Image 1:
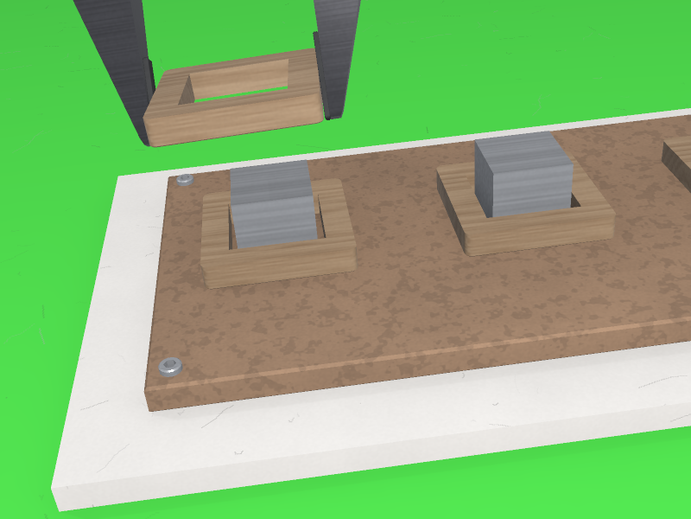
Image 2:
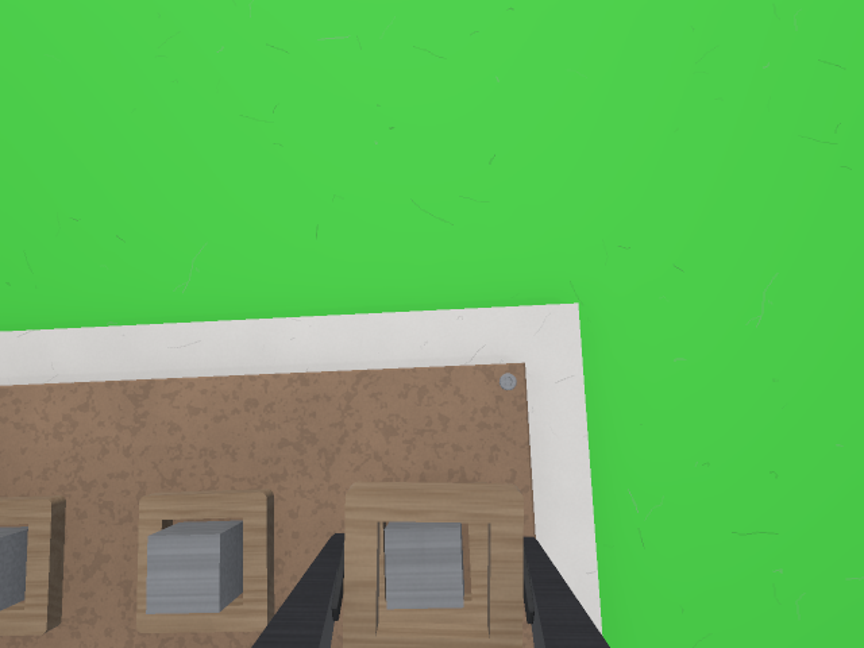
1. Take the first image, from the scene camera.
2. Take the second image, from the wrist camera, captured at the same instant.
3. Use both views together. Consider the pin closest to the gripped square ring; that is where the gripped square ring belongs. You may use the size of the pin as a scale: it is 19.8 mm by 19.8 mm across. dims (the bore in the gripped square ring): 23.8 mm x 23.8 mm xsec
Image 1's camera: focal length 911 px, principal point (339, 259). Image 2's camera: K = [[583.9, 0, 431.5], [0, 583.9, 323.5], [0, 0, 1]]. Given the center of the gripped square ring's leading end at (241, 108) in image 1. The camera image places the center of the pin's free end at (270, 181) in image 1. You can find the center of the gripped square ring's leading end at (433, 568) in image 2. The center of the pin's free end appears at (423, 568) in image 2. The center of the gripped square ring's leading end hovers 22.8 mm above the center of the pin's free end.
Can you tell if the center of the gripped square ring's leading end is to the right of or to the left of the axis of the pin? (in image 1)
Left

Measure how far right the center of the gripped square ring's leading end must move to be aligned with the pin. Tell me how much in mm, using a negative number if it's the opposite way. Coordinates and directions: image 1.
4

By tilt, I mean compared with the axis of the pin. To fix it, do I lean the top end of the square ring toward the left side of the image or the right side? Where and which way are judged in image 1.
Right side

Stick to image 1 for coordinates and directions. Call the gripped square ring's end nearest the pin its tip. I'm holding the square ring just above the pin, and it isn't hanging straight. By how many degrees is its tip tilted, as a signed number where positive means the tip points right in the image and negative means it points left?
3°

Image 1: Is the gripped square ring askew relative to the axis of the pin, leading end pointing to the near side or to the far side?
Near side

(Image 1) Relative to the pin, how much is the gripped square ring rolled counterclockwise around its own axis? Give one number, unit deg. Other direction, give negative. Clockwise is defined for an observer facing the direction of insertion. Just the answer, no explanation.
-3

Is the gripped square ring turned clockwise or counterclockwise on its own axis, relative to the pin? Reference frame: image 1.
Clockwise

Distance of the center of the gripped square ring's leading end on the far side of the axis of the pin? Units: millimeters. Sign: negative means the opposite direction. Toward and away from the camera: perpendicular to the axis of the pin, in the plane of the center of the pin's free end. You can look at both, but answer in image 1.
-6

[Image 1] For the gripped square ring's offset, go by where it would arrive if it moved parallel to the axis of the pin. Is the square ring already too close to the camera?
Yes
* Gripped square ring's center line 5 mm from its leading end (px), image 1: (237, 86)
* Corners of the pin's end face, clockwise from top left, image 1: (230, 168), (306, 159), (313, 195), (230, 205)
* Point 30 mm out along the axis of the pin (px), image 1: (254, 66)
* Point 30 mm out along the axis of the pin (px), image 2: (412, 610)
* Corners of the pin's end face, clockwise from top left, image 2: (384, 529), (460, 527), (463, 607), (386, 609)
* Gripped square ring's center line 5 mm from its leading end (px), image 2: (433, 577)
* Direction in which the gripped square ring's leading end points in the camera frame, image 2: [0.01, 0.04, 1.00]
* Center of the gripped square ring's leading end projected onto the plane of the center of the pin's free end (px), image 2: (438, 542)
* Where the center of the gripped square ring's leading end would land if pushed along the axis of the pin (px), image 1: (254, 195)

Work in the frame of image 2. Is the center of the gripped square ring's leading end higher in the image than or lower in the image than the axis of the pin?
Higher

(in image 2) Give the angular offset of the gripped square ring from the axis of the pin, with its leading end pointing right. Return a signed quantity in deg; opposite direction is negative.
-3
